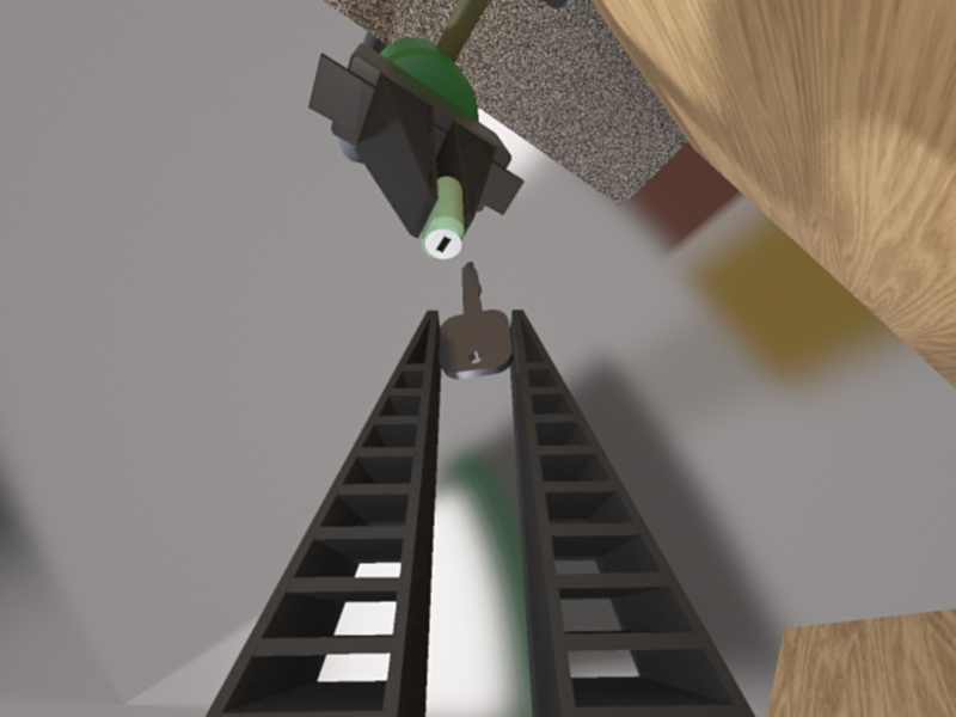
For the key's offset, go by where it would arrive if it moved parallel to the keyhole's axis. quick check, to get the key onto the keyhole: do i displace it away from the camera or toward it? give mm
toward the camera, 6.0 mm
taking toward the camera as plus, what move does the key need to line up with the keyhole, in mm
+6.0 mm
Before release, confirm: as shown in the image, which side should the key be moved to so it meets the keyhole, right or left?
Left
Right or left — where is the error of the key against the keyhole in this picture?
Right
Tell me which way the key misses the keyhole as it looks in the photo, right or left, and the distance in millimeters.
Right, 9.6 millimeters
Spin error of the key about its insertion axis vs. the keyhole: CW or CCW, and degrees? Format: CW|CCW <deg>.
CW 46.6
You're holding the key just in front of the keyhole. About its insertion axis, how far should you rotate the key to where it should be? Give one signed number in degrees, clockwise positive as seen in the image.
-46.6°
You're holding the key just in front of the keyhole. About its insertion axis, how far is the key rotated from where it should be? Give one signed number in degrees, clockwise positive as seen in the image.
+46.6°
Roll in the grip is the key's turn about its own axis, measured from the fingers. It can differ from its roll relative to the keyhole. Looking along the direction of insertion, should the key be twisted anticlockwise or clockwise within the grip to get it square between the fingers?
clockwise
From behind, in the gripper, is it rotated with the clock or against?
against
